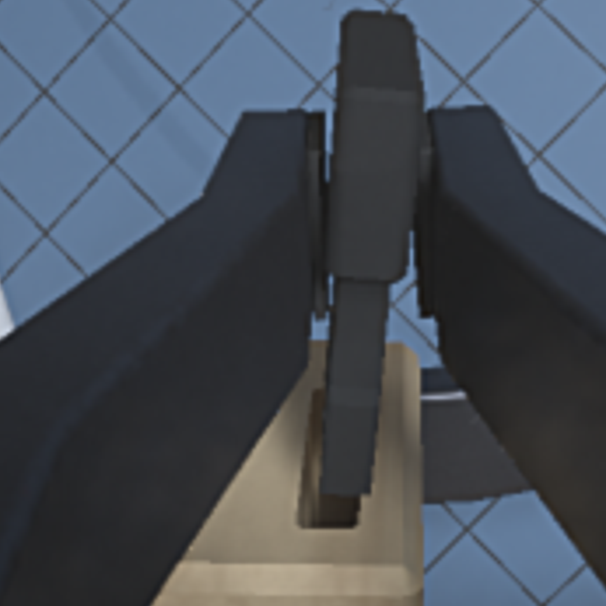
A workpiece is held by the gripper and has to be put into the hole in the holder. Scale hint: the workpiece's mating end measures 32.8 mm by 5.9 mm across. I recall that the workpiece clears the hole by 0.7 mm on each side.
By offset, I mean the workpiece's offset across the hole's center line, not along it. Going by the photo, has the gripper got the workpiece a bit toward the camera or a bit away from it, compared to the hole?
A bit toward the camera, 2 mm.
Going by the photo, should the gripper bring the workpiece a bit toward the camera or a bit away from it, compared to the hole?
A bit away from the camera, 2 mm.
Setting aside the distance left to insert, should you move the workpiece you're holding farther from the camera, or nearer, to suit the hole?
Farther
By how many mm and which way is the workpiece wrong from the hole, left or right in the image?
1 mm right
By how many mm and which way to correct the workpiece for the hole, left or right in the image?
1 mm left
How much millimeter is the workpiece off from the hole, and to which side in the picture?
1 mm to the right
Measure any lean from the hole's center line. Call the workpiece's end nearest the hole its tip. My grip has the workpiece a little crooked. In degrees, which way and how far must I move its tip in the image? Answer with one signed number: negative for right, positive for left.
-3.9°
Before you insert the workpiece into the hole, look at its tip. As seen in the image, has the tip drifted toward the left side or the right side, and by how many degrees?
The left side, 3.9 degrees
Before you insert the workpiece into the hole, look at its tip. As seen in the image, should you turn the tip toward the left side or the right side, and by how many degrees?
The right side, 3.9 degrees
